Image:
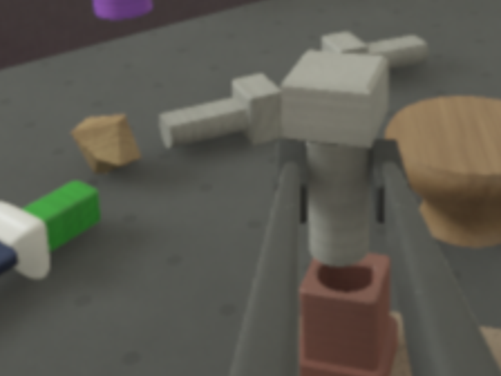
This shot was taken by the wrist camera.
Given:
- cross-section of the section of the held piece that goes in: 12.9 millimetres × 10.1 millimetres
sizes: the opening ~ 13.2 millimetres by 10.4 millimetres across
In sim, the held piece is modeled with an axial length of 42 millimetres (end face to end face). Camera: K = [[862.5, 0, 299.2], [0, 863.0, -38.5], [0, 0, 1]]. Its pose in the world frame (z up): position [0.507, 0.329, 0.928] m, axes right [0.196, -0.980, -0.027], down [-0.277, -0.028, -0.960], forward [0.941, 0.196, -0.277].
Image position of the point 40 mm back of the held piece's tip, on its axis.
[336, 76]
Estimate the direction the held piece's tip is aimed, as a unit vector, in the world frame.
[-0.01, 0.00, -1.00]
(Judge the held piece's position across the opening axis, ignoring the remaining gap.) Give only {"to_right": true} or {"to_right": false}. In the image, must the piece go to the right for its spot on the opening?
{"to_right": true}
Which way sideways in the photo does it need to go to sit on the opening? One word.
right
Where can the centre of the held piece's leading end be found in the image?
[339, 248]
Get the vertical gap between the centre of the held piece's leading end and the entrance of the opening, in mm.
10 mm
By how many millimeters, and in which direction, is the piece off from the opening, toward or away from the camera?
6 mm toward the camera
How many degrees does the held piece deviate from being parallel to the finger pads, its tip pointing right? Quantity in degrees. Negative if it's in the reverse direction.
2
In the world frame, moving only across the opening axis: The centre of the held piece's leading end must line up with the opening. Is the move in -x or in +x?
+x
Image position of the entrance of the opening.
[346, 272]
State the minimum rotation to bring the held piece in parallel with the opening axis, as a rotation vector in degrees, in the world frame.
[0, -1, 0]
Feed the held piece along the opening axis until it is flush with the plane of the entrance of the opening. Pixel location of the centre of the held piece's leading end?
[340, 287]
